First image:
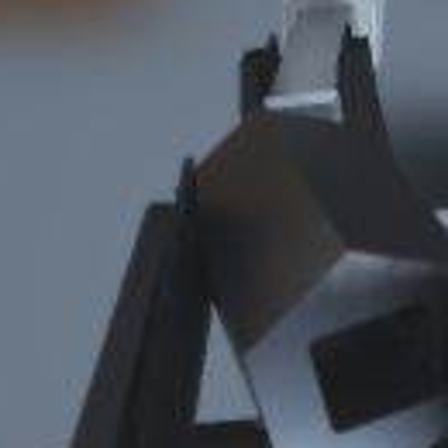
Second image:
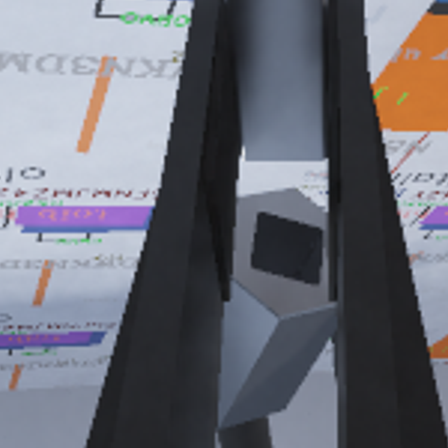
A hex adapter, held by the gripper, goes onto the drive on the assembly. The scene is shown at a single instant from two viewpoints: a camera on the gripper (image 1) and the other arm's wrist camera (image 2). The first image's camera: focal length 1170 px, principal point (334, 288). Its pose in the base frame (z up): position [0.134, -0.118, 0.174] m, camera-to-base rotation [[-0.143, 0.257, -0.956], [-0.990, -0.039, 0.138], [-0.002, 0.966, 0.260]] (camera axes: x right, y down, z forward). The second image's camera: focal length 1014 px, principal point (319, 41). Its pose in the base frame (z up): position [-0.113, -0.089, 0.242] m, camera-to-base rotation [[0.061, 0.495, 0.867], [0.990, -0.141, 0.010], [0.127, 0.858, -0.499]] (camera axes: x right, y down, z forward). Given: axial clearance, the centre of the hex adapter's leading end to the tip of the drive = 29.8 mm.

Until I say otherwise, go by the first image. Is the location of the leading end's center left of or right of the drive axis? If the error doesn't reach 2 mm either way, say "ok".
ok

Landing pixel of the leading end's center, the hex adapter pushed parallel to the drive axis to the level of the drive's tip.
(305, 116)

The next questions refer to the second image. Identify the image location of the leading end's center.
(288, 247)

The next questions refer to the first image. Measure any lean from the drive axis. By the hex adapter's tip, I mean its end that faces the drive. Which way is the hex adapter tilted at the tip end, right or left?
Left

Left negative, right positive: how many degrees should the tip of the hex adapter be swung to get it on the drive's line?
20.7°

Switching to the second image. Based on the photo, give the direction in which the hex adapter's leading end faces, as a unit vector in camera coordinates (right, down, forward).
[0.33, -0.71, -0.62]

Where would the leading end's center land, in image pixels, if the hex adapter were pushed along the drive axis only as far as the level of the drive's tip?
(282, 116)

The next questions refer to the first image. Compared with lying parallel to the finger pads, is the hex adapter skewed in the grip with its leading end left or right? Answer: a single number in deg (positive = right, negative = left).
-19.8

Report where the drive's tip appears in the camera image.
(305, 133)

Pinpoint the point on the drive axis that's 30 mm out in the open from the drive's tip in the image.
(282, 227)

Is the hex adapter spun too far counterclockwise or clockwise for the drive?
Counterclockwise

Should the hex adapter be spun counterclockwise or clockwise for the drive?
Clockwise

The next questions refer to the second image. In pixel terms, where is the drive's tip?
(284, 132)

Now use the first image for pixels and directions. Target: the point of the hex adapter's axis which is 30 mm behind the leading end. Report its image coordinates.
(378, 369)

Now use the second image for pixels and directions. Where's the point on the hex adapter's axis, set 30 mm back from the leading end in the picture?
(228, 361)

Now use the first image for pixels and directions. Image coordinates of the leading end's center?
(282, 205)

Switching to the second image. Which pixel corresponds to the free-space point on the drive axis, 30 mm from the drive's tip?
(290, 263)

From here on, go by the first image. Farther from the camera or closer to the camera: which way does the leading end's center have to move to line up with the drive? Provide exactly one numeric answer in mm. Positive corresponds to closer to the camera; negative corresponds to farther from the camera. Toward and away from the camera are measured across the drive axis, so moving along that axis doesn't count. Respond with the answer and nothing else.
-2.2

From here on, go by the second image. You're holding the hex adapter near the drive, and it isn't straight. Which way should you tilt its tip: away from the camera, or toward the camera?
toward
